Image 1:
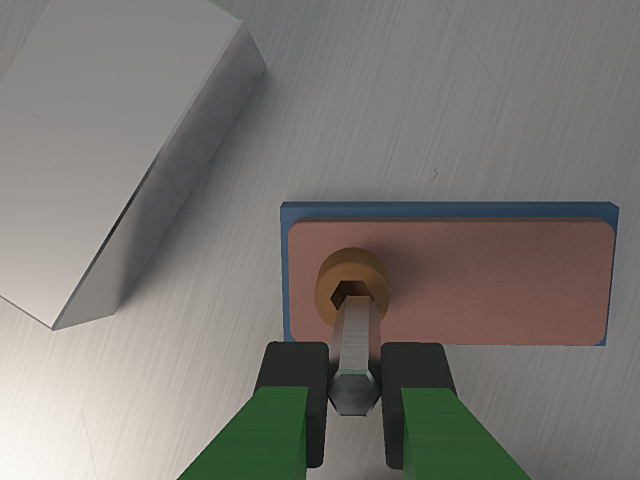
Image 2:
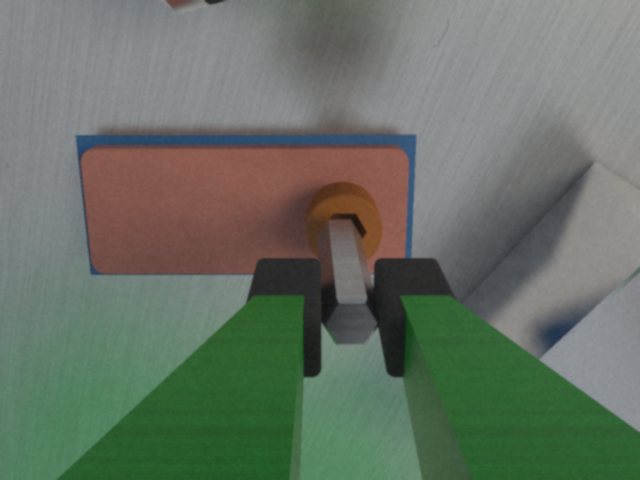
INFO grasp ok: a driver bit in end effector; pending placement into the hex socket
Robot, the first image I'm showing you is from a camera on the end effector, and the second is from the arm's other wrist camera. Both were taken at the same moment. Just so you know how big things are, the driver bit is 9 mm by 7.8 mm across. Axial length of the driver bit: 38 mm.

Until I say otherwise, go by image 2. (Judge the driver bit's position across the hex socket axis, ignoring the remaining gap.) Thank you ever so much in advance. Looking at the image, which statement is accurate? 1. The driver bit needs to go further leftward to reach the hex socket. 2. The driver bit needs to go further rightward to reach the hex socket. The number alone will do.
2
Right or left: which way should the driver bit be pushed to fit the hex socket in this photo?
It should be pushed to the right.
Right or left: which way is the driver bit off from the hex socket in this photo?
It's off to the left.
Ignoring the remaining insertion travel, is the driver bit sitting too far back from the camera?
No.
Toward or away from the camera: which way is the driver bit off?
Toward the camera
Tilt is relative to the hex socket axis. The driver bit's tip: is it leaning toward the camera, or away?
toward
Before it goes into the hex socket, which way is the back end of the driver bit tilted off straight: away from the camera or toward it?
The back end is tilted 2° away from the camera.
